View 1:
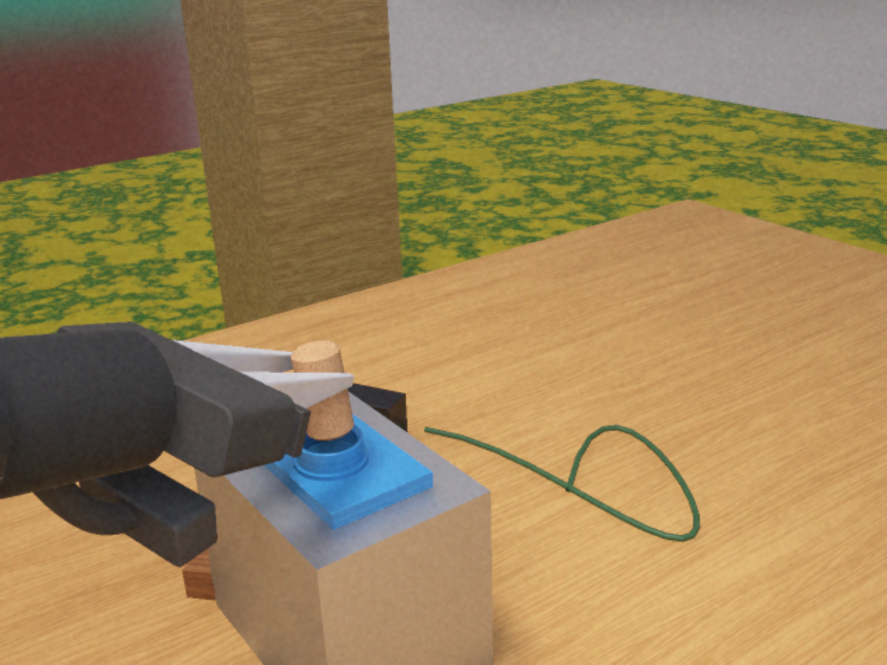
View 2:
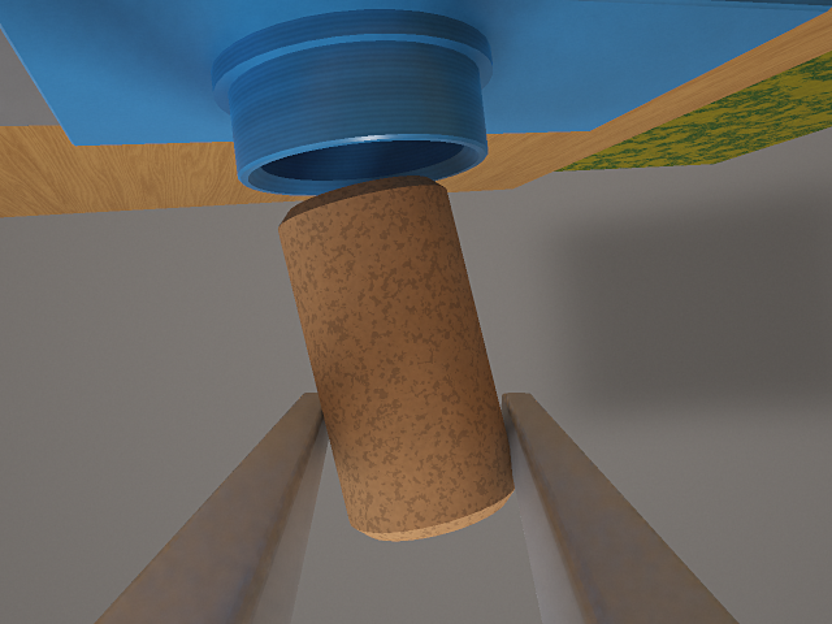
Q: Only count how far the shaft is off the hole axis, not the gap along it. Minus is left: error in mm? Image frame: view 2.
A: -1.2 mm

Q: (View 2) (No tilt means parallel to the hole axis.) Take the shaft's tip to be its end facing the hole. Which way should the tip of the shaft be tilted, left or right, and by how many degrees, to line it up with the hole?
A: Right, 7.2 degrees
